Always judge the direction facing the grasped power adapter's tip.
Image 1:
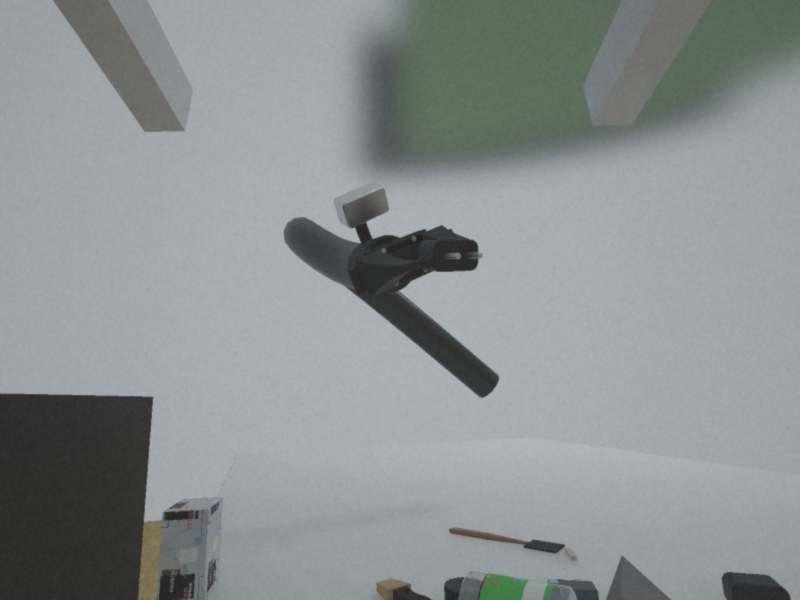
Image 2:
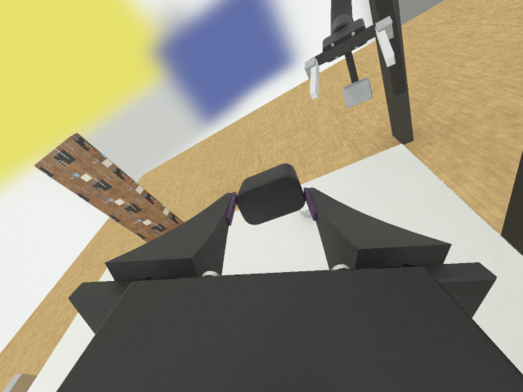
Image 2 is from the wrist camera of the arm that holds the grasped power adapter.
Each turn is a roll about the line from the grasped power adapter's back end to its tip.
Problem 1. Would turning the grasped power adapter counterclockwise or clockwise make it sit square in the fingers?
counterclockwise
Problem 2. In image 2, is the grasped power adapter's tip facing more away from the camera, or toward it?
away
